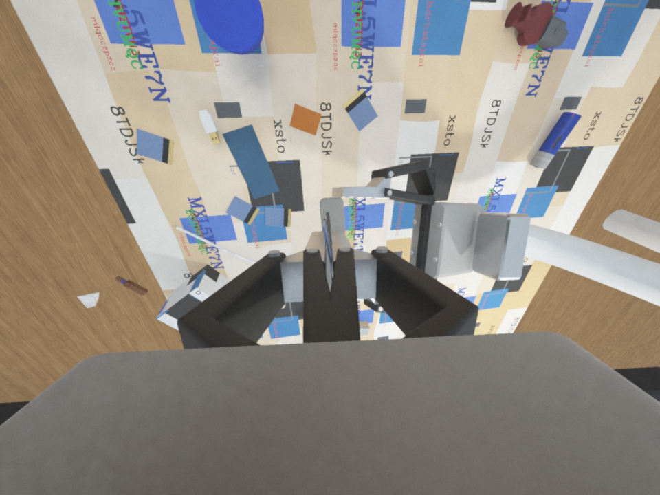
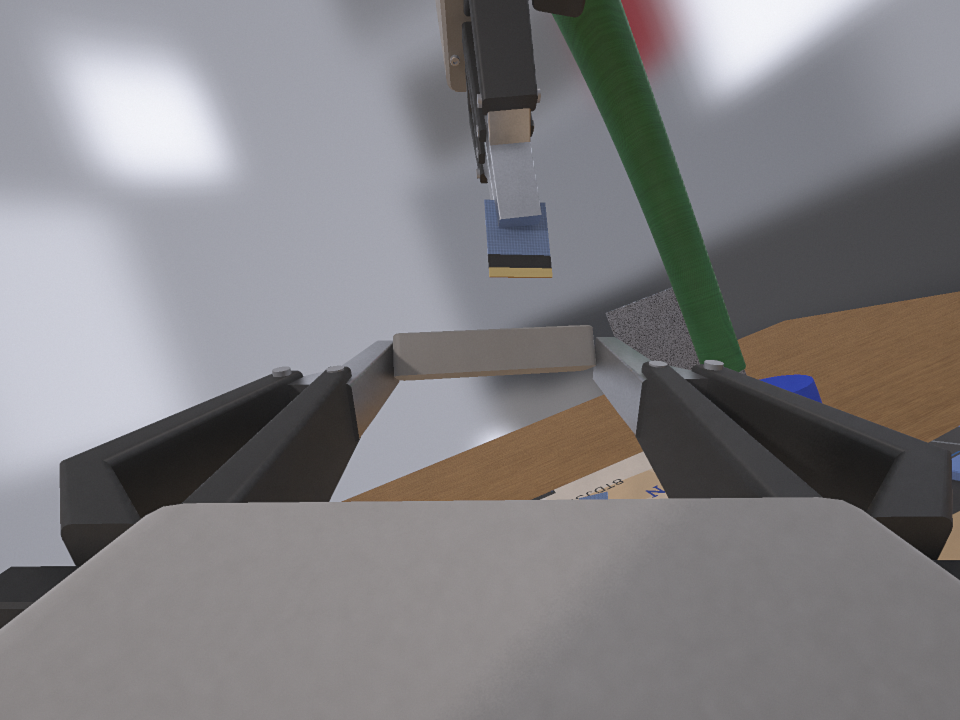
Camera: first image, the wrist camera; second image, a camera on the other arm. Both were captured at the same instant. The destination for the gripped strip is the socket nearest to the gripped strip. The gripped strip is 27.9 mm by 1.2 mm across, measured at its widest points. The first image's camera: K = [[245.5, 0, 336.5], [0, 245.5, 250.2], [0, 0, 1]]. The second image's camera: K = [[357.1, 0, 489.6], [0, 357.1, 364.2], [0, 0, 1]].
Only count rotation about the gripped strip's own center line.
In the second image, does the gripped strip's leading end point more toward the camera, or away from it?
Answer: Toward

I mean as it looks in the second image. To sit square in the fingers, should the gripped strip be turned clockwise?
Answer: No

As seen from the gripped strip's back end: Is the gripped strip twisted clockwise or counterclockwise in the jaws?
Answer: Counterclockwise
